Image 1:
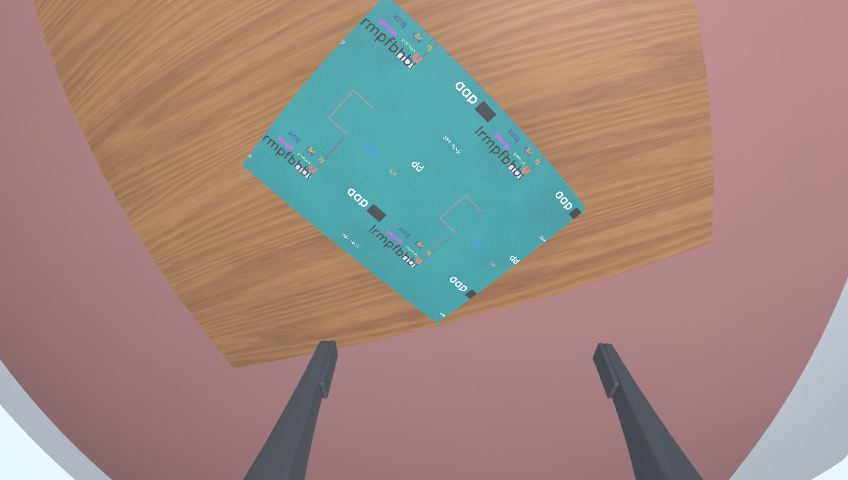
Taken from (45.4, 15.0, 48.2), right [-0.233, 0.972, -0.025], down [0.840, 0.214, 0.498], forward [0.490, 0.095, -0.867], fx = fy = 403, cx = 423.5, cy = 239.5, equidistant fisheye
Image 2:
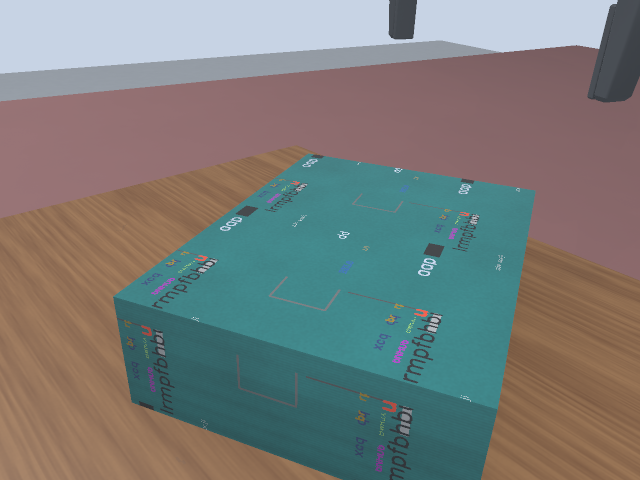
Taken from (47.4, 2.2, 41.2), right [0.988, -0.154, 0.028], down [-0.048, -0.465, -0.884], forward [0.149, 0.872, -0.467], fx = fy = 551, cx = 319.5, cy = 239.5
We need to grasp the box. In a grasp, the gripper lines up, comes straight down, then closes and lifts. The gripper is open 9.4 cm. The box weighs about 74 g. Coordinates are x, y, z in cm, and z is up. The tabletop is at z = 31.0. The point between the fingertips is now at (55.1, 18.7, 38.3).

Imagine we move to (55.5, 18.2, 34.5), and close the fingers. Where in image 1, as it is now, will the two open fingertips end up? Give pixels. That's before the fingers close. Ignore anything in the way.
(341, 290) and (555, 295)

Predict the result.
The fingers miss it, and close on air.
